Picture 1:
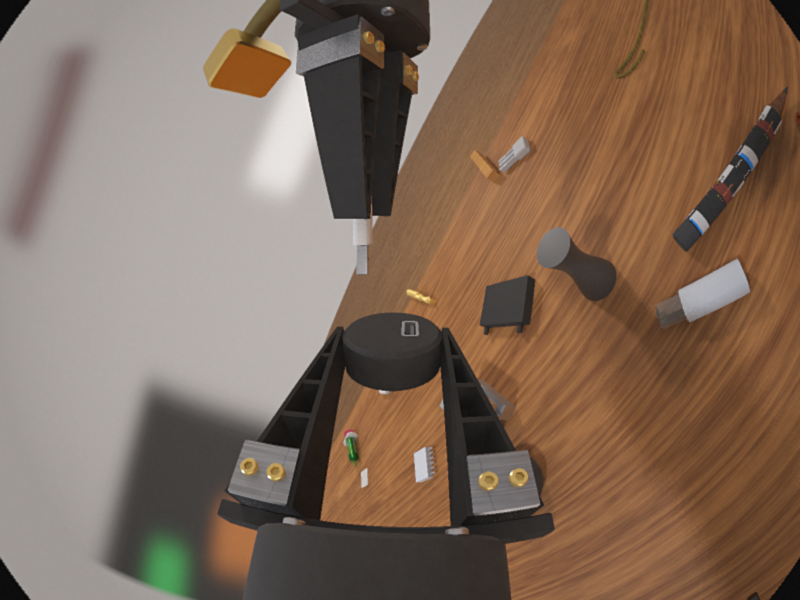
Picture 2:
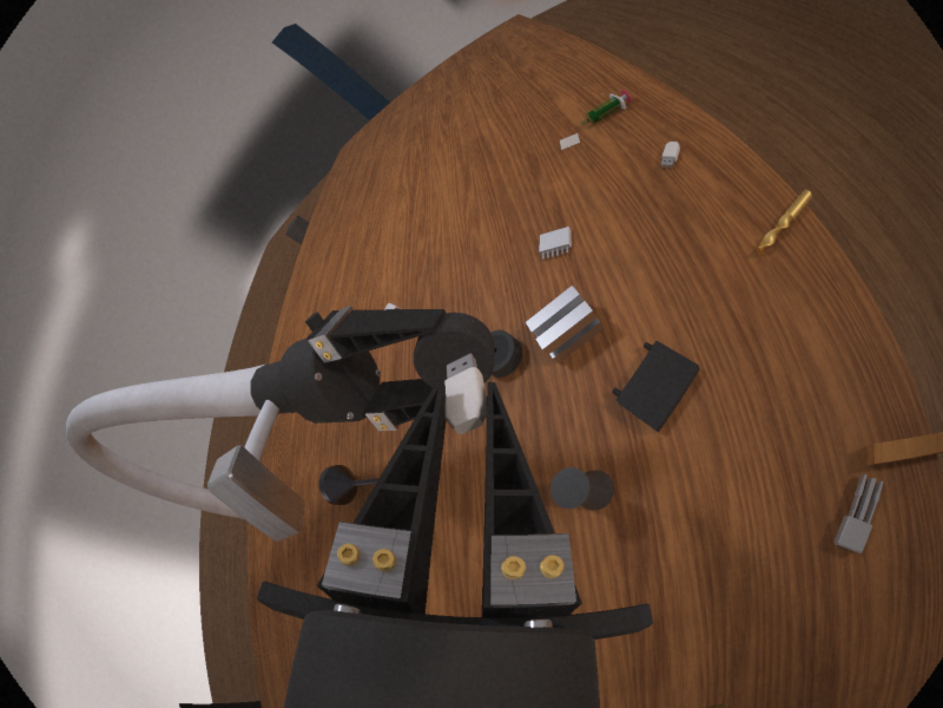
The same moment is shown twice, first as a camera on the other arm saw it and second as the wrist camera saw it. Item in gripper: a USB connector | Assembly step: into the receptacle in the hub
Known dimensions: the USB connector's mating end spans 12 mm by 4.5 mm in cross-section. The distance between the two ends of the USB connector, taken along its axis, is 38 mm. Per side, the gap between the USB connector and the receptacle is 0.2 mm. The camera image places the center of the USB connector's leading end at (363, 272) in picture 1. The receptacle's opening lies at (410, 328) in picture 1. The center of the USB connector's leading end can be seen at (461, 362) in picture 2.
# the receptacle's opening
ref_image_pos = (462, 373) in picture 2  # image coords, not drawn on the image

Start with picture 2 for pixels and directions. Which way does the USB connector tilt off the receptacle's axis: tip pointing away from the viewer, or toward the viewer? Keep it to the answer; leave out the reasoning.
Away

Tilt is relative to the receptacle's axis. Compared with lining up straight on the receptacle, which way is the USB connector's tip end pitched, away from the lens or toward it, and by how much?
Away from the lens, 3.5°

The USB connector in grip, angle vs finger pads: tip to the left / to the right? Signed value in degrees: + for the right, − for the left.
-7.4

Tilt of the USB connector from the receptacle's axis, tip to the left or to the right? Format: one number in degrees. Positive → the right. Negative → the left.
-7.0

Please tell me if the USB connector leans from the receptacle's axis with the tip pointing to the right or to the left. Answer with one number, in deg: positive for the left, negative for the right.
7.0

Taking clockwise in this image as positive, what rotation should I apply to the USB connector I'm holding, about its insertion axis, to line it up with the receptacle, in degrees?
+4.3°

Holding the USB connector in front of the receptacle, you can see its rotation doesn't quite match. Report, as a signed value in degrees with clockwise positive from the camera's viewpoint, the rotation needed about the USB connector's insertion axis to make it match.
+4.3 degrees

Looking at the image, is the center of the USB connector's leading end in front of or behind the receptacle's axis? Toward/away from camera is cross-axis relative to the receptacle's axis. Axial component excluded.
In front

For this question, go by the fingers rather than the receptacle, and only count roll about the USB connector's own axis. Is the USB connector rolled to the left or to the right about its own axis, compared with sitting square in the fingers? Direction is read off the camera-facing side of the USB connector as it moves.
Left
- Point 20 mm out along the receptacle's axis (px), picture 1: (410, 282)
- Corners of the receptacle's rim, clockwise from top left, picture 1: (404, 322), (415, 322), (416, 334), (404, 334)
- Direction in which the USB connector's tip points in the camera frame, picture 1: [-0.01, 0.98, 0.21]
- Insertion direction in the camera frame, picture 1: [0.00, 0.94, 0.34]
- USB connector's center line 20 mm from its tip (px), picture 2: (464, 392)
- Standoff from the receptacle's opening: 21 mm
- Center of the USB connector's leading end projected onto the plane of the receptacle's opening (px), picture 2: (464, 336)
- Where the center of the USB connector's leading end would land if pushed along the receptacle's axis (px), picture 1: (365, 318)
